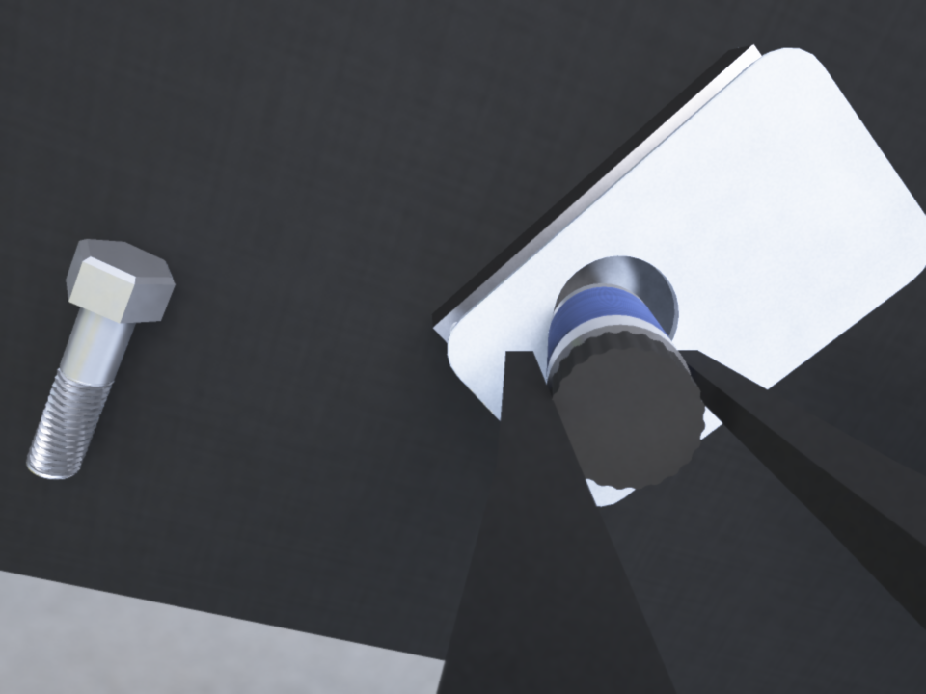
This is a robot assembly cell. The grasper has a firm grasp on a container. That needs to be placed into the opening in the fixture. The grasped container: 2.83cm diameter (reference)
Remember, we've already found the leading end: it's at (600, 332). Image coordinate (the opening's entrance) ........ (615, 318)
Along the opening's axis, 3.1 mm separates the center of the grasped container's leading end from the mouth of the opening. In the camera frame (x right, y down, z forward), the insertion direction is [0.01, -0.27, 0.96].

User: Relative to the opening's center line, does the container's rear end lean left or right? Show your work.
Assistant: Leading end at (600, 332)
50 mm back along its center line: (617, 393)
If it were straight, that would be at (652, 393)
The difference has a component of 34.0 px left
At about 5.06 px/mm, that's 34.0 / 5.06 = 6.7 mm
Its rear end leans asin(6.7 / 50) = 8° that way, so its leading end points right
Answer: left
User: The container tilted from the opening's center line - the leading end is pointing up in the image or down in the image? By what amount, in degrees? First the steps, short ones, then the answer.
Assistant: Leading end at (600, 332)
50 mm back along its center line: (617, 393)
If it were straight, that would be at (652, 393)
The difference has a component of 1.0 px down in the image
At about 4.79 px/mm, that's 1.0 / 4.79 = 0.2 mm
Its rear end leans asin(0.2 / 50) = 0° that way
Answer: 0°
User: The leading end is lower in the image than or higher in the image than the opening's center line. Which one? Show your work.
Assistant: Leading end at (600, 332), opening at (615, 318)
Gap along the axis ≈ 3.1 mm
Pushed straight in, it lands at (597, 330)
Its miss has a component of 11.4 px down in the image
Scale that way ≈ 3.48 px/mm
Offset = 11.4 / 3.48 = 3.3 mm
Answer: lower
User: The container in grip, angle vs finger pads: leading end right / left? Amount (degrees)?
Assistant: right, 8°
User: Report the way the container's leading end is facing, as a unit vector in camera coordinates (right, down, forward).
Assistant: [0.14, -0.27, 0.95]
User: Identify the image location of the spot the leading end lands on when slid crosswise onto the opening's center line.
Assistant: (618, 321)
